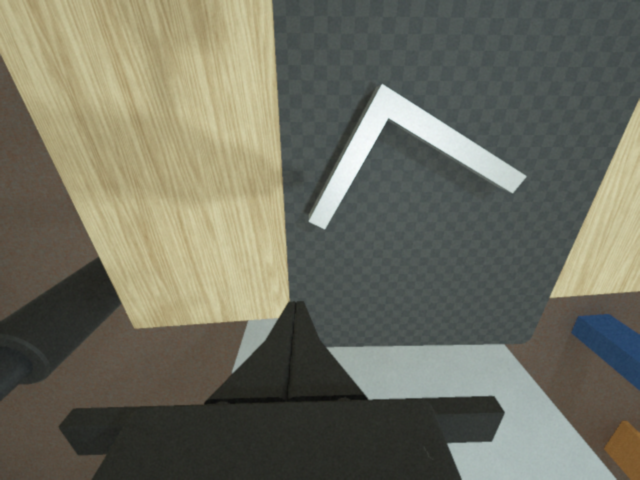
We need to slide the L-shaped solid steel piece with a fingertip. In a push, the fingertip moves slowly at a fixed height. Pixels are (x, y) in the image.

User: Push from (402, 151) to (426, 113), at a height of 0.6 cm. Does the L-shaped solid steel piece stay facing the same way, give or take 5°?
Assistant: Yes
